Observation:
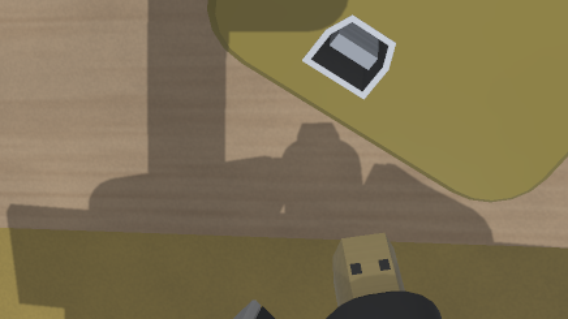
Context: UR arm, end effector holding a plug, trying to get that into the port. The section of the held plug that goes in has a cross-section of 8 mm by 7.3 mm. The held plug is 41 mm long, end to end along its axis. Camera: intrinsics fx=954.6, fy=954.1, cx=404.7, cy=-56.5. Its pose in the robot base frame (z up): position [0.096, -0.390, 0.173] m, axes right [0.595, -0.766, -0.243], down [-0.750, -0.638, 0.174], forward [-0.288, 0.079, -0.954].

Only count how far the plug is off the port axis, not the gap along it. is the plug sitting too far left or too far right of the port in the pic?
too far right
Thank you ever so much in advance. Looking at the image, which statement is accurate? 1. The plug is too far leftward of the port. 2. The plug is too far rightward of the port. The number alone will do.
2
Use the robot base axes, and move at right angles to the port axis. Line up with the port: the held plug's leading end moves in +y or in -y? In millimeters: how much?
+y, 13.7 mm
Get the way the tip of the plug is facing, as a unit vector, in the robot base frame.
[-0.04, 0.50, -0.86]
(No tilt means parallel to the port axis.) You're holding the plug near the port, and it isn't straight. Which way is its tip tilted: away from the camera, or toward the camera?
toward
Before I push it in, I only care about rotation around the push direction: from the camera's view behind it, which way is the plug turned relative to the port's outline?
Counterclockwise
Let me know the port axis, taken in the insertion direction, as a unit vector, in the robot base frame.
[0.00, 0.32, -0.95]
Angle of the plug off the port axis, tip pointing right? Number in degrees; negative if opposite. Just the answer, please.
-10.7
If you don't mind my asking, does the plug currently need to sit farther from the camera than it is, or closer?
closer
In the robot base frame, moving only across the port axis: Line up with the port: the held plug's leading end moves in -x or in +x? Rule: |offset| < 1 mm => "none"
+x
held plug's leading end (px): [363, 255]
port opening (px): [353, 54]
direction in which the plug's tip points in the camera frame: [-0.20, -0.44, 0.88]
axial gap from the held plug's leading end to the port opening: 12.3 mm
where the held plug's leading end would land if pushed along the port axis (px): [365, 197]
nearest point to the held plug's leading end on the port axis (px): [350, 103]
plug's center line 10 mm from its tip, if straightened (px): [361, 311]
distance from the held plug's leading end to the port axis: 22.8 mm
